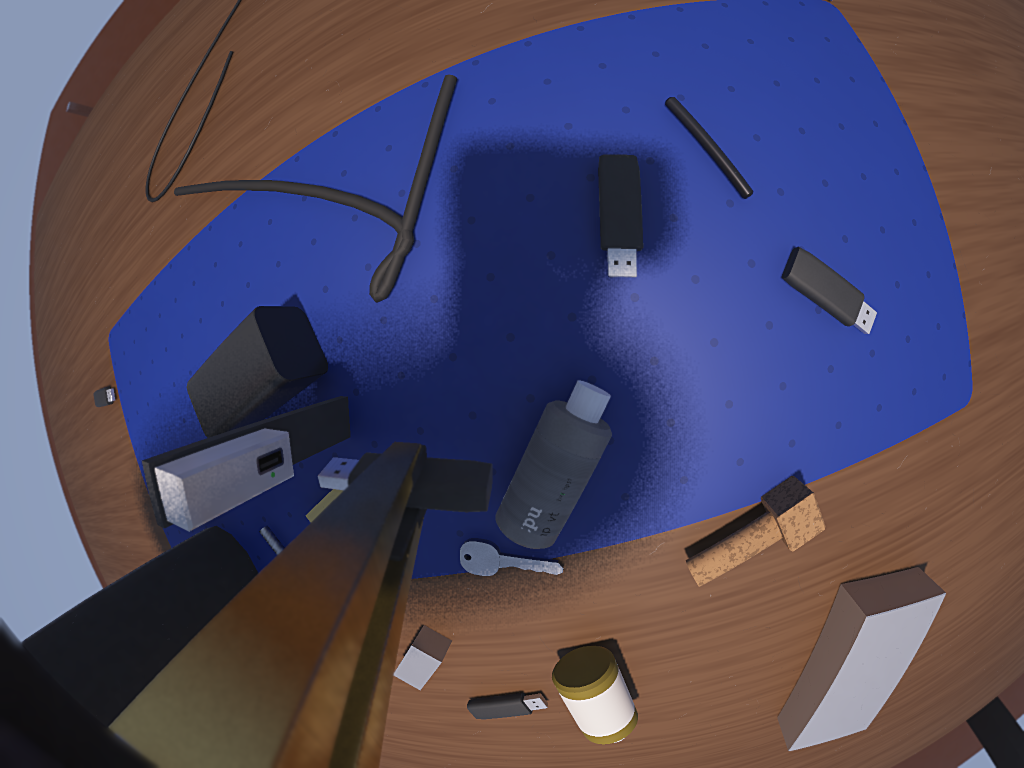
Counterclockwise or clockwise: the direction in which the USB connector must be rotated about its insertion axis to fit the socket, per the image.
clockwise
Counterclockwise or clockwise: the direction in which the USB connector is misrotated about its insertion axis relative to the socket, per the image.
counterclockwise
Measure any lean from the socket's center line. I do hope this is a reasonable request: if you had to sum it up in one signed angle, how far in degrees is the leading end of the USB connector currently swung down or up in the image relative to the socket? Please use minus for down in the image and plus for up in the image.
-3°
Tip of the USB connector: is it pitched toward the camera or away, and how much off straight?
Toward, 8°
